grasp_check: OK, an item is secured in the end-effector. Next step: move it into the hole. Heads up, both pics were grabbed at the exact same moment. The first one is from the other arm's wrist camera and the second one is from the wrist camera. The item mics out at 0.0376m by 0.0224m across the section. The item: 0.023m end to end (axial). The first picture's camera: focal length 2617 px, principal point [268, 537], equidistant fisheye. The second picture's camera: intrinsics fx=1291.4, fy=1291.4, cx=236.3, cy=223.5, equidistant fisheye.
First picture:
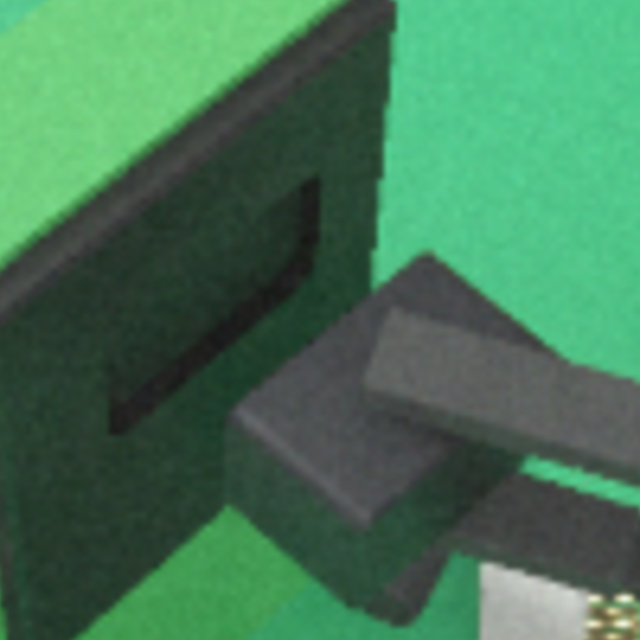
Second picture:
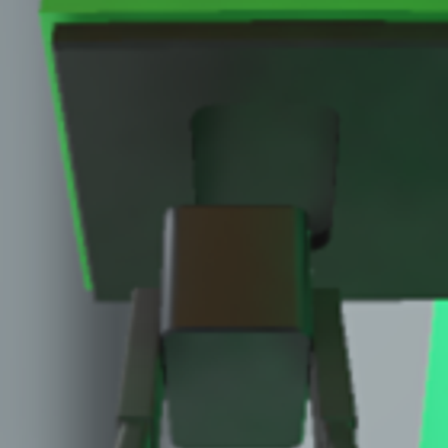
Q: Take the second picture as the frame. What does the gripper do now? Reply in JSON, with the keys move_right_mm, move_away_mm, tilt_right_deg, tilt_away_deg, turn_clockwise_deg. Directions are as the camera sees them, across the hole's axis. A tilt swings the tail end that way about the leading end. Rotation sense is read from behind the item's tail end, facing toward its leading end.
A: {"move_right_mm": 4.9, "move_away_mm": 0.1, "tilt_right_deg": 0, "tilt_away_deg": -1, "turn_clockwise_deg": -1}

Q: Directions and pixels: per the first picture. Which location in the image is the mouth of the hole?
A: [215, 306]

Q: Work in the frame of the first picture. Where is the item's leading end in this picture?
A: [324, 374]

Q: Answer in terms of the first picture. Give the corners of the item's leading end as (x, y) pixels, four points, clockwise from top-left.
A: [224, 412], [427, 245], [415, 339], [223, 501]

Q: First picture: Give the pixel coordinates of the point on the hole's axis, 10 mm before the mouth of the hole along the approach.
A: [270, 351]

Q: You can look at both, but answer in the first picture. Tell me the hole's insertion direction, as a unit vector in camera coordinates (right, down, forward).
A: [-0.72, -0.61, 0.33]

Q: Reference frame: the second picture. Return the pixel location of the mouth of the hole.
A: [264, 182]

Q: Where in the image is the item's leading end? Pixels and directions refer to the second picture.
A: [236, 274]

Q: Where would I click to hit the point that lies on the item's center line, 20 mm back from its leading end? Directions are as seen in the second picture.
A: [236, 378]

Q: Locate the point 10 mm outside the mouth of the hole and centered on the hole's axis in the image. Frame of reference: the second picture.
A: [265, 228]

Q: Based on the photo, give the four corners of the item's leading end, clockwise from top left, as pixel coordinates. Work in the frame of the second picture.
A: [168, 205], [305, 205], [296, 333], [176, 333]

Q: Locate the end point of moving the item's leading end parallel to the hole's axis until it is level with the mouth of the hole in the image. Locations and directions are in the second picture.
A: [236, 182]

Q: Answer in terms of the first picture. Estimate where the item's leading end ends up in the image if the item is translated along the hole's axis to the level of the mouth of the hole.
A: [216, 285]
